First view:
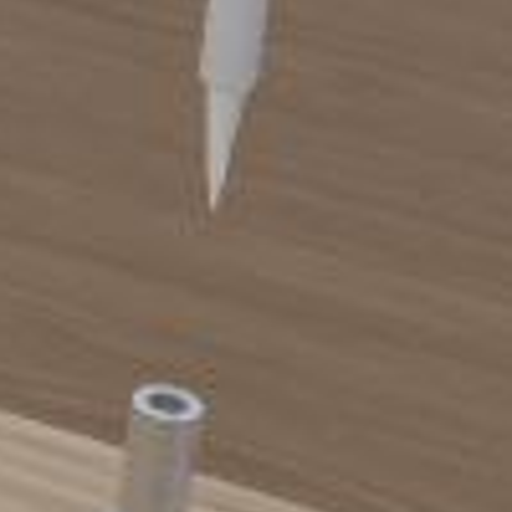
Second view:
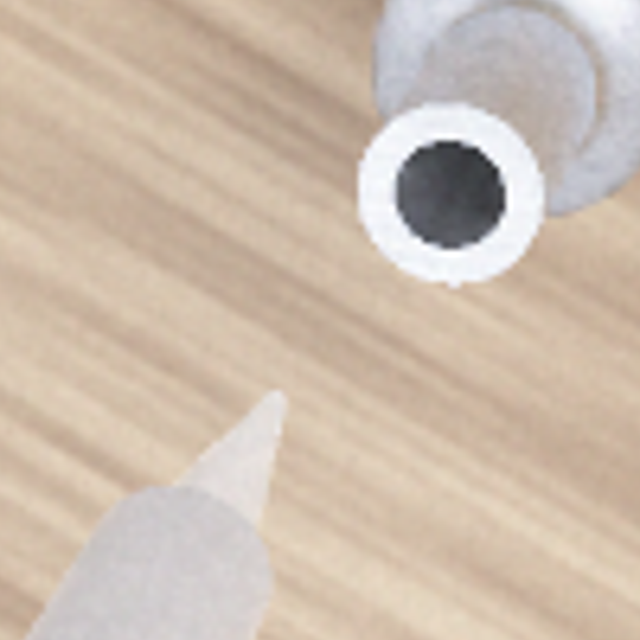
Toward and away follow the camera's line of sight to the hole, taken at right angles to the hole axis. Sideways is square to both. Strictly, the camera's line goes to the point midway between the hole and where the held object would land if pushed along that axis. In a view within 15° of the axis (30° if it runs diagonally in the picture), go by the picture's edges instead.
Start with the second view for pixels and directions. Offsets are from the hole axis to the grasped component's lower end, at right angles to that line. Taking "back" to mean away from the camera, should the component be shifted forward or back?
forward
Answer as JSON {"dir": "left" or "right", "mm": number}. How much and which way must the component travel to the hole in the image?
{"dir": "right", "mm": 2.6}
